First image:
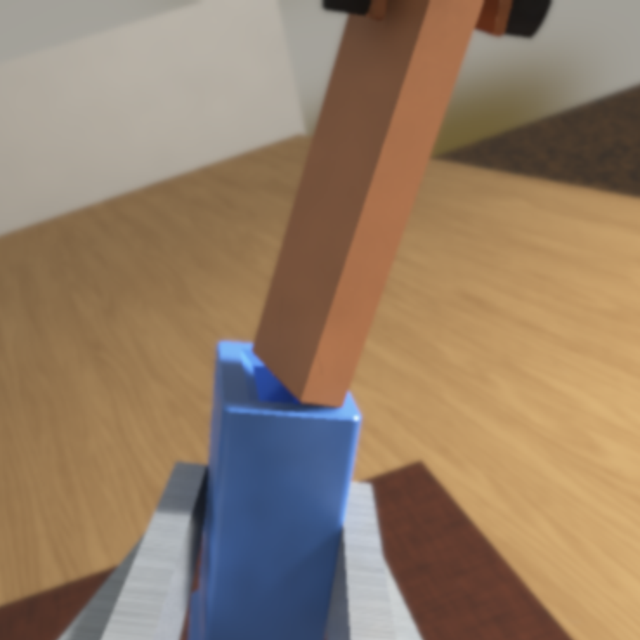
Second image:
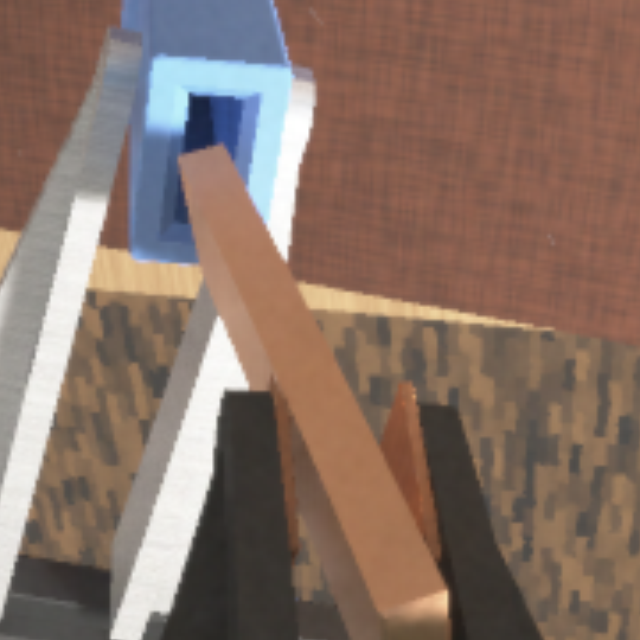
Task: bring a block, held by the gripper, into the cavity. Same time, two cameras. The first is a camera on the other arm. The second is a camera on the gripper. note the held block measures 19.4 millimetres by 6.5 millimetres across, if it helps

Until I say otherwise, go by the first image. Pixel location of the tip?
x=293, y=381
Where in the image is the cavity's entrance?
x=282, y=375
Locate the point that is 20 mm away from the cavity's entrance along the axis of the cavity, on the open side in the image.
x=297, y=237
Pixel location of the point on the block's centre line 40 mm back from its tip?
x=388, y=79
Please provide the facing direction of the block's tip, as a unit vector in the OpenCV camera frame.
[-0.29, 0.86, 0.42]
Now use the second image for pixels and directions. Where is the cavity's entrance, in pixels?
x=208, y=168
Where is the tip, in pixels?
x=211, y=207
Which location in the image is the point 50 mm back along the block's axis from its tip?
x=316, y=437
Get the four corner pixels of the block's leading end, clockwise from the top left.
x=180, y=156, x=219, y=146, x=240, y=256, x=203, y=266
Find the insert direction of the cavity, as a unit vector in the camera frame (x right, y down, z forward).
[0.08, -0.57, 0.82]
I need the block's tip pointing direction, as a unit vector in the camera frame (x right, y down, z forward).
[-0.11, -0.57, 0.82]
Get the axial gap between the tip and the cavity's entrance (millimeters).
1.0 mm
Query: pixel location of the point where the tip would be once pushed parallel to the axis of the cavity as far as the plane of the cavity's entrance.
x=210, y=204
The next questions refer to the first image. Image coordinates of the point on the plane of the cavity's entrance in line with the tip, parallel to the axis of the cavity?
x=292, y=387
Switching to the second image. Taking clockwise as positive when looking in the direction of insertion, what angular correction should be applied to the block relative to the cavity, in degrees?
17°
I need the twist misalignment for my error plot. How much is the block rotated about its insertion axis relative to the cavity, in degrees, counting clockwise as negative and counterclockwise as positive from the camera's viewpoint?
17°
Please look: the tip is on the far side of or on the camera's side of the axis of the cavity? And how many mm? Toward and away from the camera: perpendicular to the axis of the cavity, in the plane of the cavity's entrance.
far side, 5.6 mm
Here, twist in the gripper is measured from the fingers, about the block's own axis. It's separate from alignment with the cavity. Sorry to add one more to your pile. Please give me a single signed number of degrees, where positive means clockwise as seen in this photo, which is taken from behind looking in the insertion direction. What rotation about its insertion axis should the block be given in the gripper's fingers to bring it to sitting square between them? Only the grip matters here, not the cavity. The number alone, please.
17
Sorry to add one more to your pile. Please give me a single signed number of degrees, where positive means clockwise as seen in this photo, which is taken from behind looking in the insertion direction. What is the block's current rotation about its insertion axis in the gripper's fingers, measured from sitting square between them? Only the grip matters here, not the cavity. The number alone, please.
-17
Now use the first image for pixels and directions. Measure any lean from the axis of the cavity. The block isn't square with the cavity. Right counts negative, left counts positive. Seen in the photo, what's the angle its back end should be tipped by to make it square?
11°
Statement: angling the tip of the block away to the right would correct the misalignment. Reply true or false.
true
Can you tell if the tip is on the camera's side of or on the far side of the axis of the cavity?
camera's side
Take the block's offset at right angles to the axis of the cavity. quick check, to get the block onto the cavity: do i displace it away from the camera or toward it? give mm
away from the camera, 5.4 mm
